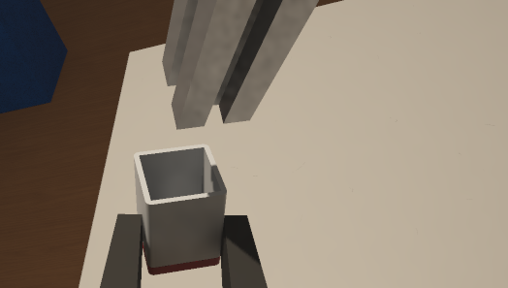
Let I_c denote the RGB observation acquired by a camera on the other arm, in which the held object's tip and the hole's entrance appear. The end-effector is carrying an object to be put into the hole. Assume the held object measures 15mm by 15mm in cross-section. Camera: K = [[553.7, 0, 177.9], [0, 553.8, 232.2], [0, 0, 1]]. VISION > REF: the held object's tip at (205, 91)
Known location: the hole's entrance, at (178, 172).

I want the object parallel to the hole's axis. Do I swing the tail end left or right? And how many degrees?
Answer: Left, 8°
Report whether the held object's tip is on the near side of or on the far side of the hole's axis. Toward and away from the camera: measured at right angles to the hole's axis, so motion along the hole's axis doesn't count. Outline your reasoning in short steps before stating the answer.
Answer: Tip at (205, 91), hole at (178, 172)
Gap along the axis ≈ 20.9 mm
Pushed straight in, it lands at (201, 171)
Its miss has a component of 2.0 px to the far side
Scale that way ≈ 2.87 px/mm
Offset = 2.0 / 2.87 = 0.7 mm
Final answer: Far side
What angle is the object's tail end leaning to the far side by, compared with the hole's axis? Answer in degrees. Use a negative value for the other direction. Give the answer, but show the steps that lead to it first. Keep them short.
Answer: If it were straight, the object would be seen about 58° from end-on
It's seen about 31° from end-on
Its tail end leans 58 - 31 = 27° to the near side, so its tip points to the far side
Final answer: -27
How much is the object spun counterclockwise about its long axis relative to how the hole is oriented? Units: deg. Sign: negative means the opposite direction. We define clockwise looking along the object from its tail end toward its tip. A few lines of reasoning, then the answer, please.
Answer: Across its tip, its midline runs from (169, 95) to (241, 86)
Matched to the hole, that would run from (169, 94) to (241, 87)
So it's rolled about 1° counterclockwise
Final answer: 1
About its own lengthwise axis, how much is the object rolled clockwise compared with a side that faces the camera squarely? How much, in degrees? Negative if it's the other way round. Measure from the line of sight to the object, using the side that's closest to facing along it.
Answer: -30
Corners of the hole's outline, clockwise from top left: (138, 155), (204, 147), (221, 190), (150, 200)
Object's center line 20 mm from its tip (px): (228, 29)
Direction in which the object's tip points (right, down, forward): [-0.14, 0.26, 0.96]
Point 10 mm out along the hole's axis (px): (179, 136)
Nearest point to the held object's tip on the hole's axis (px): (180, 92)
